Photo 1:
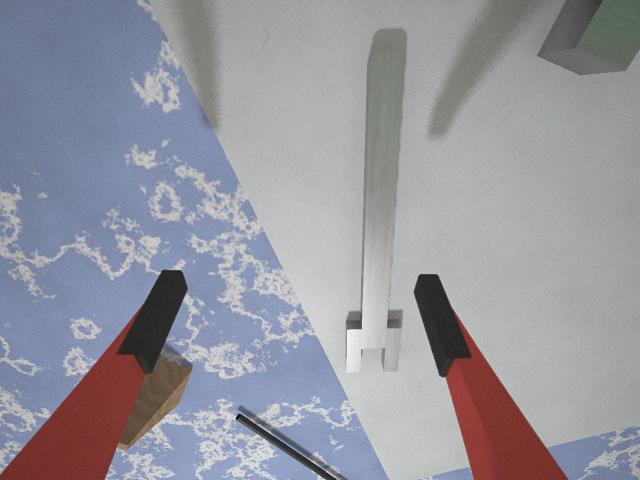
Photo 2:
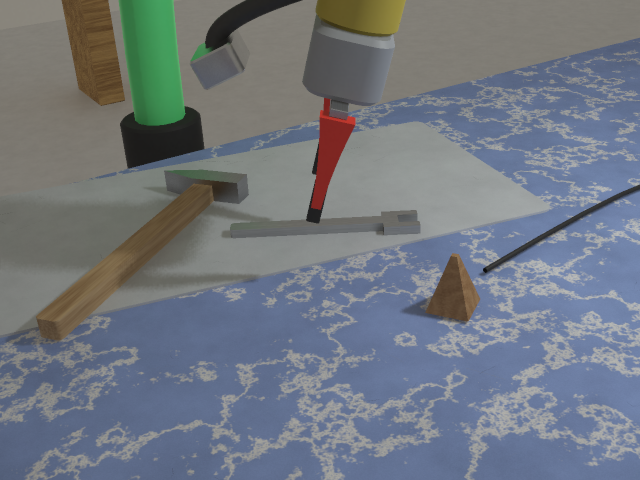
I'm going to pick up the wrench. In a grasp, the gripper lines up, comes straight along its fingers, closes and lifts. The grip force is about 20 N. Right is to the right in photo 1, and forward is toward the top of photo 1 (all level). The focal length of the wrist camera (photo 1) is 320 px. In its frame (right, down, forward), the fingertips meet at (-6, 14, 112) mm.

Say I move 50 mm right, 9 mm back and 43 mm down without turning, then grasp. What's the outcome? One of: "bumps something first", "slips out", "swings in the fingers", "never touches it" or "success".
success

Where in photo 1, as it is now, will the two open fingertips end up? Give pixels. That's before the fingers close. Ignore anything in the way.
(326, 248) and (490, 251)

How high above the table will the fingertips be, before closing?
5 mm

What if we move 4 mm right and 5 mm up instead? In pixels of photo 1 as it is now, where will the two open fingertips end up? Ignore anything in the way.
(190, 287) and (430, 290)

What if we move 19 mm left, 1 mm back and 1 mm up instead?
(129, 283) and (361, 286)
